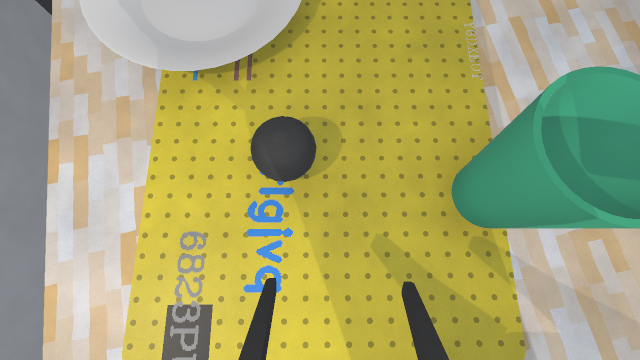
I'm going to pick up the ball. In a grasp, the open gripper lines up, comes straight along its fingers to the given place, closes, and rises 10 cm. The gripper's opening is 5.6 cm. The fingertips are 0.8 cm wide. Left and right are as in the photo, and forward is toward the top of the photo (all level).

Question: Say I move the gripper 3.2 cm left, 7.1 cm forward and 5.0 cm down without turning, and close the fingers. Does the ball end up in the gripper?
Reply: No.

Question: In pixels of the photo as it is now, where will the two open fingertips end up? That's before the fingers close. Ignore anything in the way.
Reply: [241, 164] and [325, 166]

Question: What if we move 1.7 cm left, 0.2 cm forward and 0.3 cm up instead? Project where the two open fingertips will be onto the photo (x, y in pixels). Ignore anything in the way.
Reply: [237, 279] and [366, 282]

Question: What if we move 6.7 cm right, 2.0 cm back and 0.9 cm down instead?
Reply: [423, 328] and [546, 331]

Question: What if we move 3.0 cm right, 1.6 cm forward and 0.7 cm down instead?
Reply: [341, 247] and [458, 250]

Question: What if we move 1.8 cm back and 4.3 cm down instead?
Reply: [284, 310] and [383, 313]

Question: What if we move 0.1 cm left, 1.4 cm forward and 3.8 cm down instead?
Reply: [284, 252] and [381, 254]

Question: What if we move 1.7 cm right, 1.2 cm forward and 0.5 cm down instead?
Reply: [314, 254] and [433, 257]

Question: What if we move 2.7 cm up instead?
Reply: [266, 288] and [422, 292]

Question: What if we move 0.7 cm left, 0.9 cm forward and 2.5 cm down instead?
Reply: [269, 262] and [375, 265]
